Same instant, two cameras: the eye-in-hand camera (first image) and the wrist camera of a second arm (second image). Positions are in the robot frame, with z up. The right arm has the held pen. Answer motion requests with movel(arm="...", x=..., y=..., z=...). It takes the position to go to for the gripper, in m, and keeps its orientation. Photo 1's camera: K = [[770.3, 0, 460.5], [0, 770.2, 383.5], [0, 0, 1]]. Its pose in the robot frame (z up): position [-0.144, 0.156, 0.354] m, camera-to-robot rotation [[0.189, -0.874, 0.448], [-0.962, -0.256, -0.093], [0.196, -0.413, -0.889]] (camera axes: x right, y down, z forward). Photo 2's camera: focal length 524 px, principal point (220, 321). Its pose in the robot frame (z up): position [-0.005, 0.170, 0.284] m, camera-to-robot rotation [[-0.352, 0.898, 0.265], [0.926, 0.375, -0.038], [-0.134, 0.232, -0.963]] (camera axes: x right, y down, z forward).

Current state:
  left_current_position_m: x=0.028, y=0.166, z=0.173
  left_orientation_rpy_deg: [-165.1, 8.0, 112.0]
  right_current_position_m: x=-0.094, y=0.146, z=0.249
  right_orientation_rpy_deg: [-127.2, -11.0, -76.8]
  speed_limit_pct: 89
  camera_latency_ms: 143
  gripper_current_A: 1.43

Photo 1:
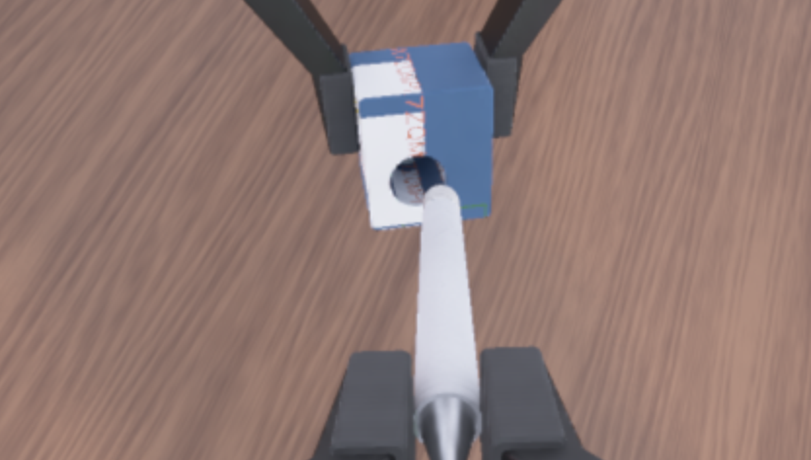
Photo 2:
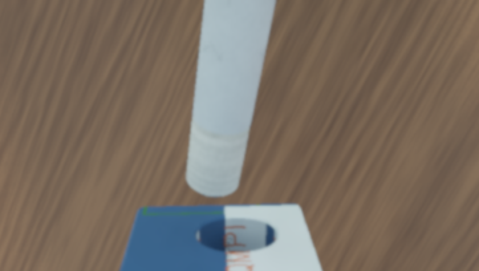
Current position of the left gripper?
x=0.028, y=0.166, z=0.173

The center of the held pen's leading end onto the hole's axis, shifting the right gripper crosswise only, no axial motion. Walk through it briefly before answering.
Now at x=-0.094, y=0.146, z=0.249
Move by x=-0.001, y=0.005, z=0.001
x: -0.094 - 0.001 = -0.095
y: 0.146 + 0.005 = 0.151
z: 0.249 + 0.001 = 0.250
Answer: movel(arm="right", x=-0.095, y=0.151, z=0.250)

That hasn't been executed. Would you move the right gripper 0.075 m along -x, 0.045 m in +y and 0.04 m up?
movel(arm="right", x=-0.169, y=0.191, z=0.289)
